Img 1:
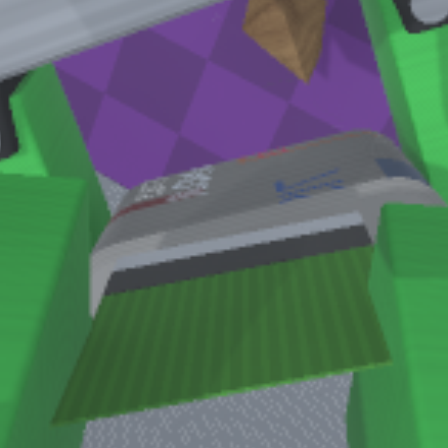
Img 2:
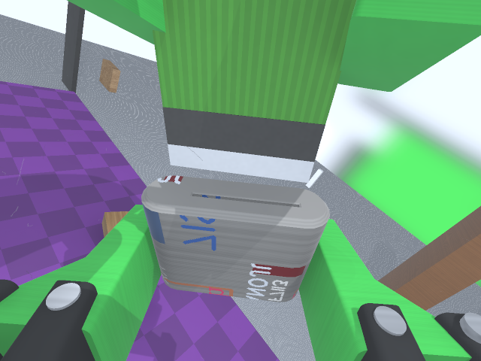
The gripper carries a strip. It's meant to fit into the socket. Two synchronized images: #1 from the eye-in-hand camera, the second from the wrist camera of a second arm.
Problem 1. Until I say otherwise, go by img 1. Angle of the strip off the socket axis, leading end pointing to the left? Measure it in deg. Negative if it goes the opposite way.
0
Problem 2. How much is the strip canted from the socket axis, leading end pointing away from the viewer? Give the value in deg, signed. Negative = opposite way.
-1
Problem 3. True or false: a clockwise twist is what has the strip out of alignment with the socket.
True
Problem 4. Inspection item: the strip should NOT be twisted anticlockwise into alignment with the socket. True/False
False
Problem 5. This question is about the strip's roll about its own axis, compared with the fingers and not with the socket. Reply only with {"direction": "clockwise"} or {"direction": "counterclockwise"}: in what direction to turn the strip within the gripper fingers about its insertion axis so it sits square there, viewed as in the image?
{"direction": "clockwise"}
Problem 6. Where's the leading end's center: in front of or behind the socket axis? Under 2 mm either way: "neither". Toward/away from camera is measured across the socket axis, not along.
In front
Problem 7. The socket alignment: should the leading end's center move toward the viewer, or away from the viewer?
Away
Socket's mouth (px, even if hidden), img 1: (239, 267)
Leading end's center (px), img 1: (238, 236)
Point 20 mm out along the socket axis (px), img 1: (236, 337)
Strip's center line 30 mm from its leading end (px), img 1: (234, 378)
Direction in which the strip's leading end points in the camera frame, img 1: [0.01, -0.14, 0.99]
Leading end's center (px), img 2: (237, 173)
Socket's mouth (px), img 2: (245, 199)
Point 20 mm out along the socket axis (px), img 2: (254, 110)
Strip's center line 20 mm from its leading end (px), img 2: (247, 31)
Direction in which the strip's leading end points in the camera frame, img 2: [-0.06, 0.81, 0.59]
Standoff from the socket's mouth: 0.012 m
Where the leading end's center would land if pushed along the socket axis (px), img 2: (234, 220)
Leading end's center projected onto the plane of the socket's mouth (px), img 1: (239, 207)
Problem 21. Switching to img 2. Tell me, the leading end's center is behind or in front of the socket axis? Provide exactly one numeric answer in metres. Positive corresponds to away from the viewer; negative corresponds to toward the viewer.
-0.006
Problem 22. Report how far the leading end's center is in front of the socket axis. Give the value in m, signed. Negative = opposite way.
0.006
